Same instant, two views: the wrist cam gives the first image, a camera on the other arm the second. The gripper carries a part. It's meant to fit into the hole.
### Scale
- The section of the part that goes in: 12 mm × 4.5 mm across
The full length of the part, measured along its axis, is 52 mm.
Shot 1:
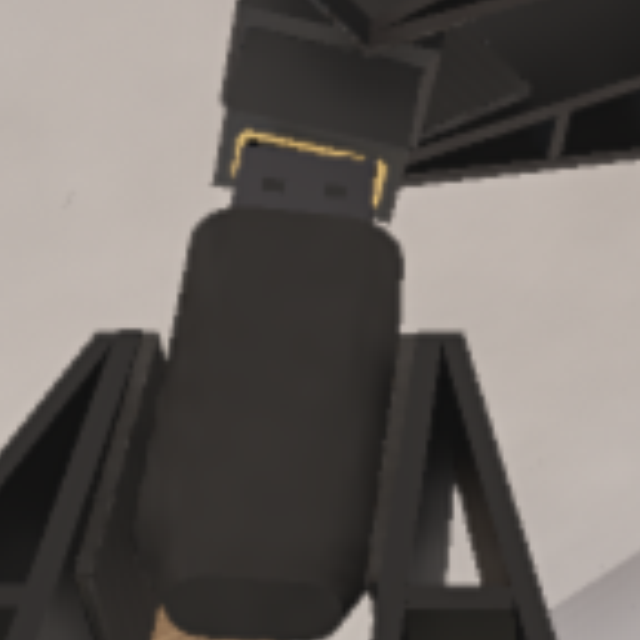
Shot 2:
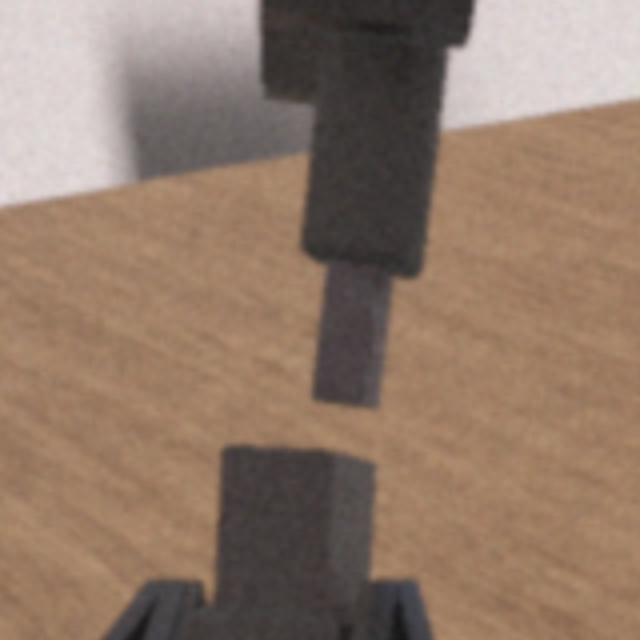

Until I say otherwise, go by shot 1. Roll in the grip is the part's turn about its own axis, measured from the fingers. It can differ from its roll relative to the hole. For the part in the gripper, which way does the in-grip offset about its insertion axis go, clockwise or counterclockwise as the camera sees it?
clockwise

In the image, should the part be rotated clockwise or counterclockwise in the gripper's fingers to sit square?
counterclockwise

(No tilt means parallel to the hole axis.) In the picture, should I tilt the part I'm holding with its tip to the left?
No

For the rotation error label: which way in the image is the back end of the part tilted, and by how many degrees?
Right, 3°

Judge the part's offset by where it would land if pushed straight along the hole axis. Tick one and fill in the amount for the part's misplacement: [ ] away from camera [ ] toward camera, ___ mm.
Toward camera, 3 mm

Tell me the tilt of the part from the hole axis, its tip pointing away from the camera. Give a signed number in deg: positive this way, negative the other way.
4

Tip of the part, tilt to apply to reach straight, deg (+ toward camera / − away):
4°

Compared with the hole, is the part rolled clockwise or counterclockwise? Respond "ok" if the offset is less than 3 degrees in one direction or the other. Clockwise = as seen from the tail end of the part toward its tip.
Counterclockwise

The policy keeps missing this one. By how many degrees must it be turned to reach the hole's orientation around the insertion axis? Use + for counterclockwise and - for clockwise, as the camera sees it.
-6°
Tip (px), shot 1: (307, 170)
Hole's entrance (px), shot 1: (309, 170)
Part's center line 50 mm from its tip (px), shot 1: (256, 594)
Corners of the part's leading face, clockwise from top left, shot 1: (240, 143), (377, 157), (372, 198), (238, 184)
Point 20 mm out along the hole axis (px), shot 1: (277, 319)
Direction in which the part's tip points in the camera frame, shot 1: [-0.07, -0.63, 0.77]
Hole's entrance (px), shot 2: (303, 452)
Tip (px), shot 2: (345, 405)
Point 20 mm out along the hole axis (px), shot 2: (316, 219)
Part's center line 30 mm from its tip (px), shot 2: (387, 52)
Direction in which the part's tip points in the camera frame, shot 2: [-0.13, 0.99, 0.07]
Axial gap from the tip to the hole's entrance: 4 mm
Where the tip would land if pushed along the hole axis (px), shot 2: (342, 454)
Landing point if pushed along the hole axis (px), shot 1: (313, 142)
